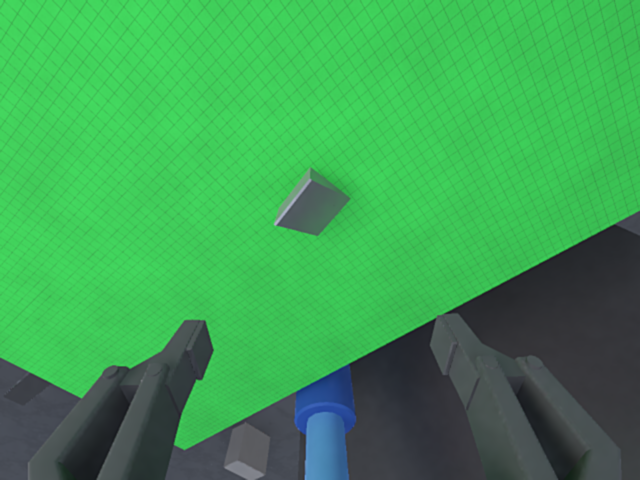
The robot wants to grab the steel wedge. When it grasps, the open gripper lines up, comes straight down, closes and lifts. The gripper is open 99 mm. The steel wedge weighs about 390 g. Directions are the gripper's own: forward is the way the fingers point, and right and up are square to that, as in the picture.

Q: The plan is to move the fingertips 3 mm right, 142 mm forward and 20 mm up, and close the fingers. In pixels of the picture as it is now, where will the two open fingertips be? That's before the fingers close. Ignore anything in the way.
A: (264, 190) and (379, 188)

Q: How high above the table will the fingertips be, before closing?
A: 22 mm

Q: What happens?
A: It slips out of the fingers as they lift.
